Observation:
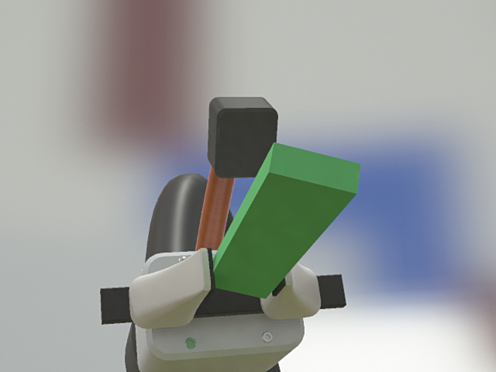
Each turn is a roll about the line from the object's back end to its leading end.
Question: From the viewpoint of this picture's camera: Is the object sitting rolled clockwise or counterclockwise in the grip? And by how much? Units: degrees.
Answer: Clockwise, 17°
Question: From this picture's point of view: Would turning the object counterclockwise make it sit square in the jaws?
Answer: Yes
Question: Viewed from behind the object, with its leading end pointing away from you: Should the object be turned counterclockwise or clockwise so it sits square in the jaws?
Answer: Clockwise
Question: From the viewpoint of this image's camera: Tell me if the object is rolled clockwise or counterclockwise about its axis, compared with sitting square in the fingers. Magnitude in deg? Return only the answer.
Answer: Clockwise, 17°
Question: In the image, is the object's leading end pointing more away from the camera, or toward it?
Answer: Toward
